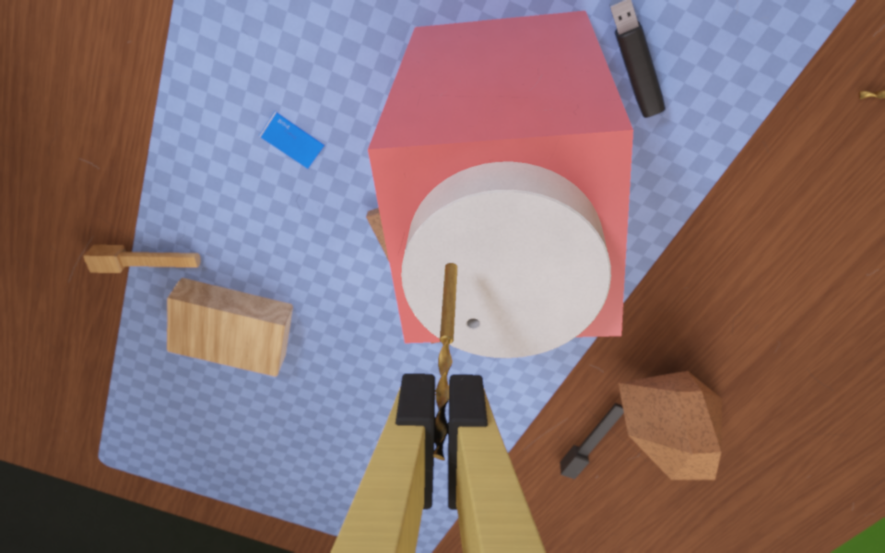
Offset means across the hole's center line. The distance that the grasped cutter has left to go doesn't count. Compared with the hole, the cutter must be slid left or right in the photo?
Right
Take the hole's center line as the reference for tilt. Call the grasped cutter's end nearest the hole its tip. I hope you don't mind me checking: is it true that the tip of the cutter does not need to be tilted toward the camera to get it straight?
Yes
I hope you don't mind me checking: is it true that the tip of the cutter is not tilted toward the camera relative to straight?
No
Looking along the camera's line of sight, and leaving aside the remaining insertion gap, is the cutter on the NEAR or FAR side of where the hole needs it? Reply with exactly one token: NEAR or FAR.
NEAR
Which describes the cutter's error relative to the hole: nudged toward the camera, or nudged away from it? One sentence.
It's nudged toward the camera.
